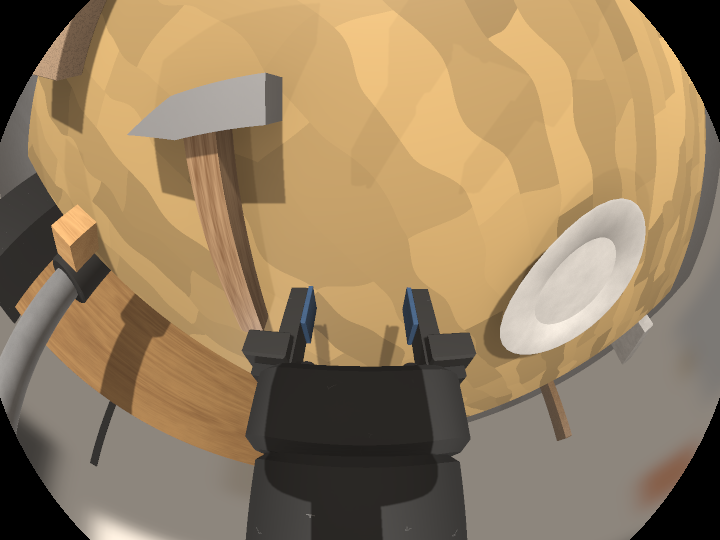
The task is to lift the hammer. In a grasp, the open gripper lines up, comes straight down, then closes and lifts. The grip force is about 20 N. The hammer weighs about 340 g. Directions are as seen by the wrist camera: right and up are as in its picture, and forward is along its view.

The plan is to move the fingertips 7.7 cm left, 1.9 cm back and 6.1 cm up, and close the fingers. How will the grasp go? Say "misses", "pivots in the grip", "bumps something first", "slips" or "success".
success

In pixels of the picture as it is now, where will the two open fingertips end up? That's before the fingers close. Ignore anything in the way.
(185, 189) and (254, 179)
